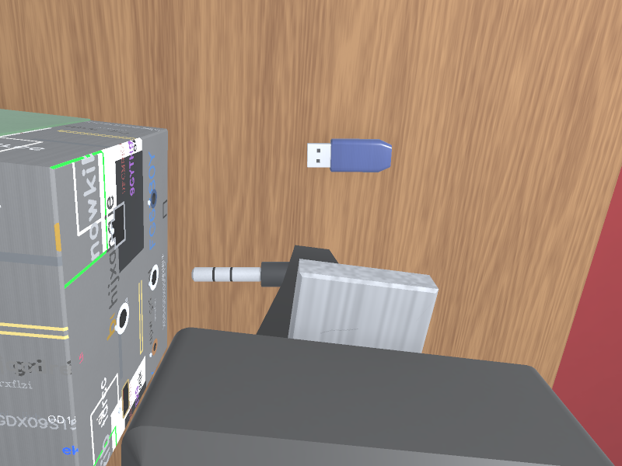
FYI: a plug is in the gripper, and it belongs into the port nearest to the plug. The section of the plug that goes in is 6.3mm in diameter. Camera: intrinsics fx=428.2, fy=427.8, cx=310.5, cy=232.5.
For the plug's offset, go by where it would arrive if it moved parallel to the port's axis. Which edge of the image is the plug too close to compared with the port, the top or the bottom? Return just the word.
top
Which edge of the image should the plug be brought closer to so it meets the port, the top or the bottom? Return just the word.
bottom
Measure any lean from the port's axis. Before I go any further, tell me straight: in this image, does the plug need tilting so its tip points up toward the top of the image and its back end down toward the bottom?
Yes
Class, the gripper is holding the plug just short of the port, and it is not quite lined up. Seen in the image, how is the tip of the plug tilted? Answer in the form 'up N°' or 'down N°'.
down 5.3°
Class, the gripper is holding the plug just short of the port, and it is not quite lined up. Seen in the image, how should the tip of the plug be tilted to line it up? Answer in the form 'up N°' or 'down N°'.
up 5.3°
